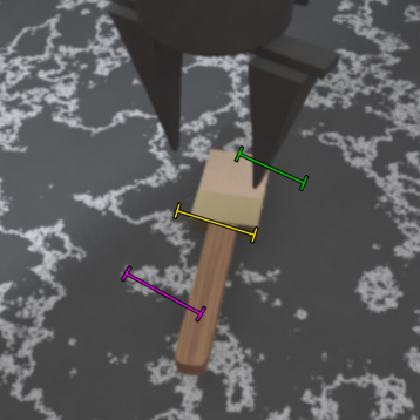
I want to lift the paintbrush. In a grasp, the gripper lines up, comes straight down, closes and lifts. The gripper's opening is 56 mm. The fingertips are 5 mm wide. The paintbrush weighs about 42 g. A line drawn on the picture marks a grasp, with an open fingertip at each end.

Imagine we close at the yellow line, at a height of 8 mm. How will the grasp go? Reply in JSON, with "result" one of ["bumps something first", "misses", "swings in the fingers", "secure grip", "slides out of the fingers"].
{"result": "secure grip"}
